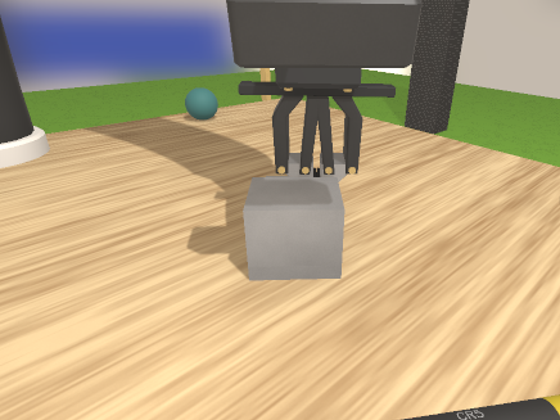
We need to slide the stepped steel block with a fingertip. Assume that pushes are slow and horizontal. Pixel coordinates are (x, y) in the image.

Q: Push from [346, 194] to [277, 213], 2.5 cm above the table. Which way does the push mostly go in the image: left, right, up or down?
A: left

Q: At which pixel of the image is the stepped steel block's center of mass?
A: [295, 218]

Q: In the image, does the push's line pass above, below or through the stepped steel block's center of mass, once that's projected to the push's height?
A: Through it

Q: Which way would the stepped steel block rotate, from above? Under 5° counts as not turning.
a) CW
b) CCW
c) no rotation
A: c
